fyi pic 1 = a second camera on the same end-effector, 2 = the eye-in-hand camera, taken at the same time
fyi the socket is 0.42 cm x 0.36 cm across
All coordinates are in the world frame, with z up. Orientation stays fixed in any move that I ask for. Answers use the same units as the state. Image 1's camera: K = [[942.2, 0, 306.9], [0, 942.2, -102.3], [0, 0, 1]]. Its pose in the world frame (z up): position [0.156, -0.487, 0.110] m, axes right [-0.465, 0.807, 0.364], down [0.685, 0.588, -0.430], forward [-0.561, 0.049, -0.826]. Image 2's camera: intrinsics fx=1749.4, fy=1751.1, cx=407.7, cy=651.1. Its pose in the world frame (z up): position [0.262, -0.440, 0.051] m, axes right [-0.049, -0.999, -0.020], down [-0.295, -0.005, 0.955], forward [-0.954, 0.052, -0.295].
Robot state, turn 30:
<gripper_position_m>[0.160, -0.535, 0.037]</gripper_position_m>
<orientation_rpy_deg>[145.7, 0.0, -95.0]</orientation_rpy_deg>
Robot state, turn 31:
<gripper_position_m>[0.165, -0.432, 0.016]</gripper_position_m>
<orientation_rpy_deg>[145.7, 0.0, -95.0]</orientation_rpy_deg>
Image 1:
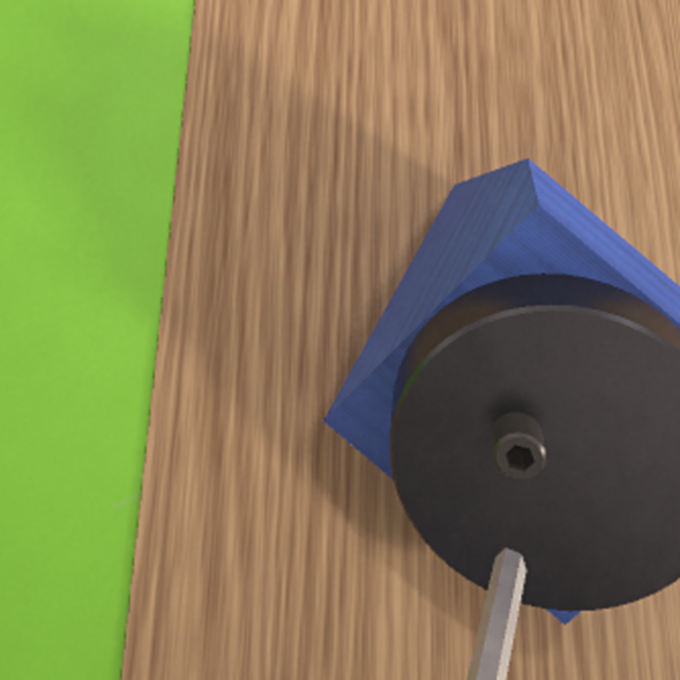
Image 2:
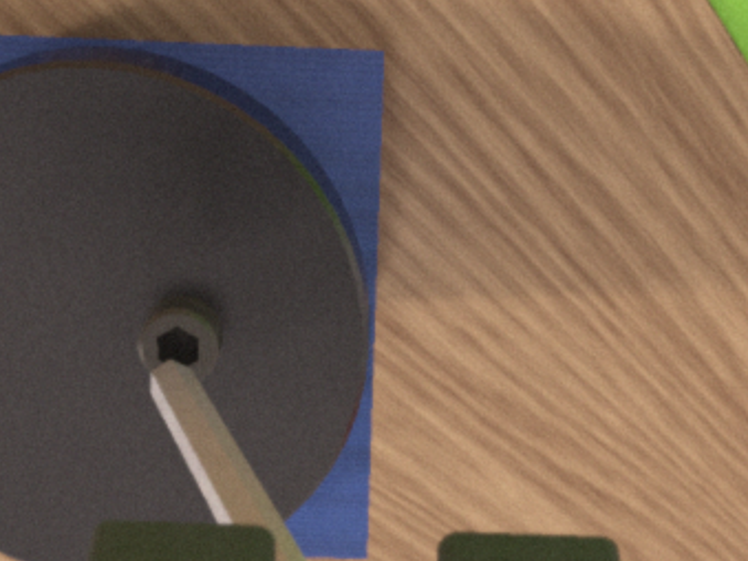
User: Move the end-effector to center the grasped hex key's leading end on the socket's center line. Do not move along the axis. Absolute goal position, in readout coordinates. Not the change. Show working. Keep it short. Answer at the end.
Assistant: Now at [0.165, -0.432, 0.016]
Move by [-0.002, 0.001, 0.002]
x: 0.165 - 0.002 = 0.163
y: -0.432 + 0.001 = -0.431
z: 0.016 + 0.002 = 0.018
Answer: [0.163, -0.431, 0.018]
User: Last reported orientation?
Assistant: [145.7, 0.0, -95.0]
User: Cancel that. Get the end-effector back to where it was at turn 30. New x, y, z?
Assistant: [0.160, -0.535, 0.037]
